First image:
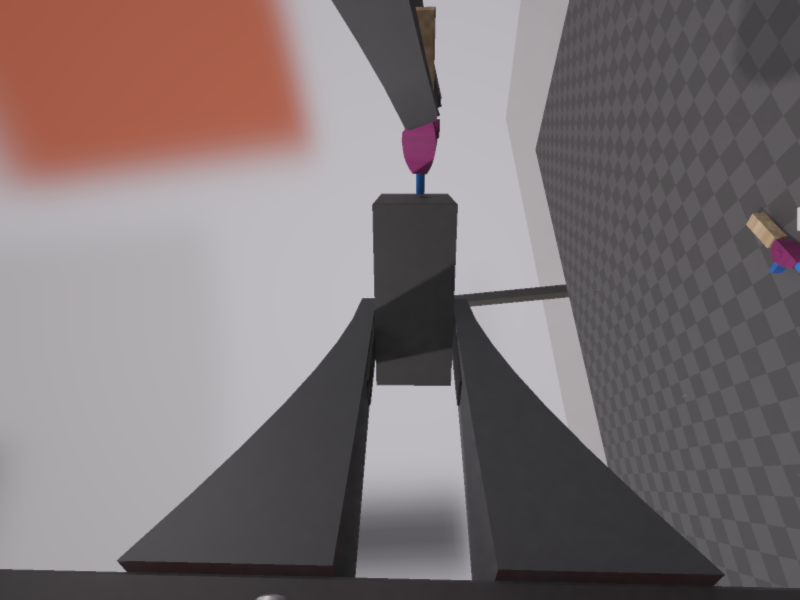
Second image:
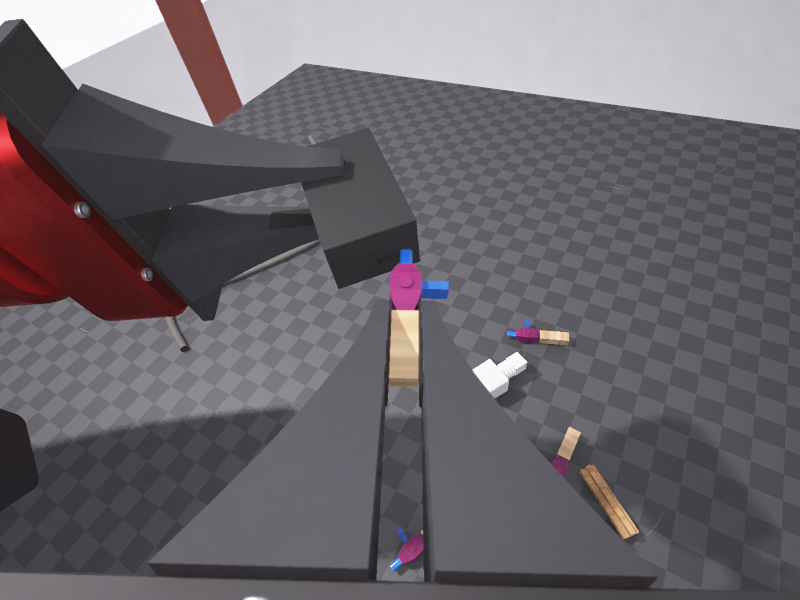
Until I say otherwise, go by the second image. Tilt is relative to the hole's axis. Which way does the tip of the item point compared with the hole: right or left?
Right
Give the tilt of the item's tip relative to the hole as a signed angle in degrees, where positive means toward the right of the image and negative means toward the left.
+20°
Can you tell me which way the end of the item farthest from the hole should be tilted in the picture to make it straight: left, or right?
Right
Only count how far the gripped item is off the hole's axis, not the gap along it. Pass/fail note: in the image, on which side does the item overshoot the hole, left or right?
Right
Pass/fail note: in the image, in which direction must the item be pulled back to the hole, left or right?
Left
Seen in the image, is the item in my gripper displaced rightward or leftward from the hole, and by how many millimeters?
Rightward, 7 mm
